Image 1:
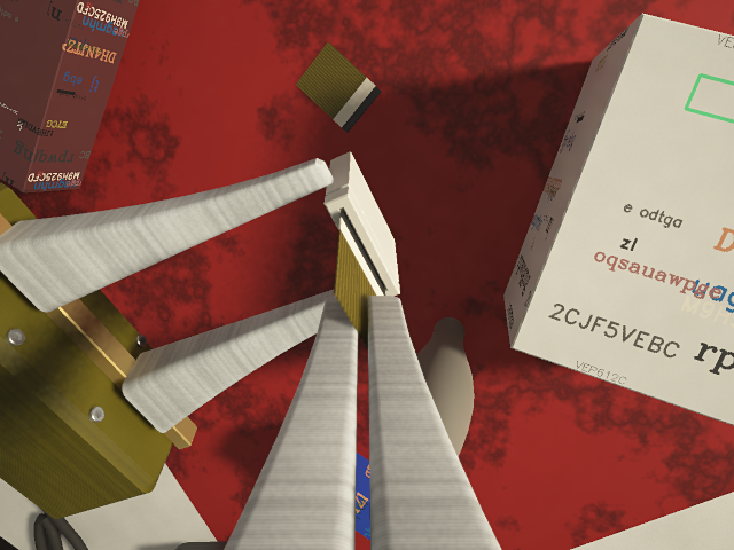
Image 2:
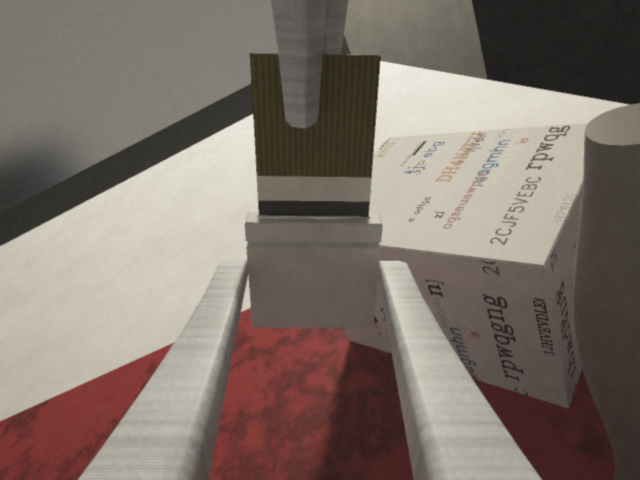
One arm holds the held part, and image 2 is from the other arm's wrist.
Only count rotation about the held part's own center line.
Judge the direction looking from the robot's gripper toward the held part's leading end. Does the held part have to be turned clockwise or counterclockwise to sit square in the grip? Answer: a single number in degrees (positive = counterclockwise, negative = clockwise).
-25
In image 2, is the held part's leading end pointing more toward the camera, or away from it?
away
